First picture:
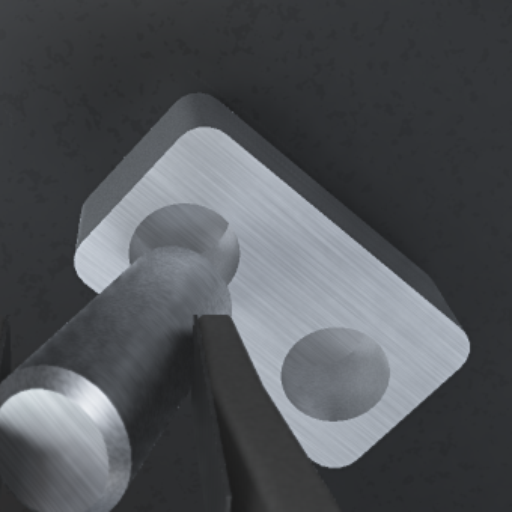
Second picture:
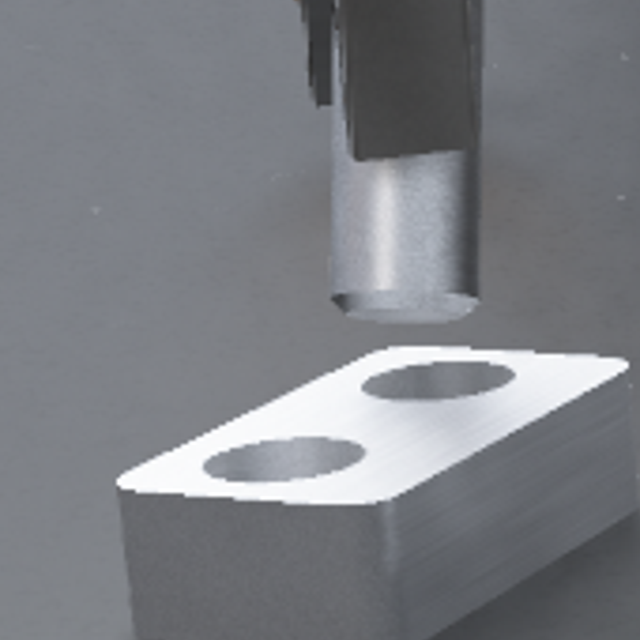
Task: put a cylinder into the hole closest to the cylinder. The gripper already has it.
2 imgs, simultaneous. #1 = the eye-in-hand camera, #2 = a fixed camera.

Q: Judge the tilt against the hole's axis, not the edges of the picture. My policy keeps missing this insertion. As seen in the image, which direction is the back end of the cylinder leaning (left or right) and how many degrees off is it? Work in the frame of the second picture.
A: Right, 6 degrees

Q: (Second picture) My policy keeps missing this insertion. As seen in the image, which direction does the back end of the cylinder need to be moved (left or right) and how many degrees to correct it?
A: Left, 6 degrees

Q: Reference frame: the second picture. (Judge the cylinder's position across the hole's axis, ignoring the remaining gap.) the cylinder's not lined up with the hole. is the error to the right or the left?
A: to the left

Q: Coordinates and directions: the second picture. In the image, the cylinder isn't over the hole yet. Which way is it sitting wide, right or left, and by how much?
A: Left, 3 mm

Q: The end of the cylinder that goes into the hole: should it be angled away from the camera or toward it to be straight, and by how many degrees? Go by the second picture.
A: Away from the camera, 21°

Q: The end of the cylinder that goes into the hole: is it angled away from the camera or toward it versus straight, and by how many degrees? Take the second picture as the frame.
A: Toward the camera, 21°
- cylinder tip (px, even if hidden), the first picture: (180, 297)
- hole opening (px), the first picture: (184, 254)
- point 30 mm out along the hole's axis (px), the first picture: (193, 352)
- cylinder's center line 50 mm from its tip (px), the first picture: (58, 441)
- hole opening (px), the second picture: (438, 380)
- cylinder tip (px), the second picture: (404, 315)
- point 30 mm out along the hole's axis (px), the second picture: (417, 157)
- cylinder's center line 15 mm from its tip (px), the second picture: (406, 201)
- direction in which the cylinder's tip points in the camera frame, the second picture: [0.00, 1.00, -0.09]
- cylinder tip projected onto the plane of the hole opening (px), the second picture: (411, 381)
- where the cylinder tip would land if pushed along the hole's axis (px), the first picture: (177, 271)

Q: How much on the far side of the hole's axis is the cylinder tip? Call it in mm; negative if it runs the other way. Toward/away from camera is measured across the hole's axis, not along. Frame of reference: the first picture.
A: 3

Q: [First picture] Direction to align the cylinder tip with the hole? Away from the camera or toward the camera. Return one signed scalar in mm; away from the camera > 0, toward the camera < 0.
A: -3

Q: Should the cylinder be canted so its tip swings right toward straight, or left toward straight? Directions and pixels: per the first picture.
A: Left
